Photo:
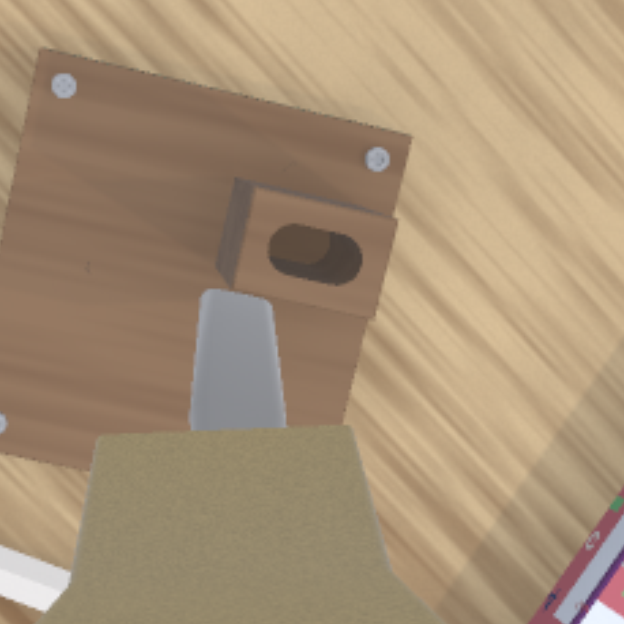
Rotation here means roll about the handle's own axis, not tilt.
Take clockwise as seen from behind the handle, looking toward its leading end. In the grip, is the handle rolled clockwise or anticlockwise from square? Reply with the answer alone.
clockwise
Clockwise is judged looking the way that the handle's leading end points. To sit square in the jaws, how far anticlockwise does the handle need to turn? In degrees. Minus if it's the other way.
14
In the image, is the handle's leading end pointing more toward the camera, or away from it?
away
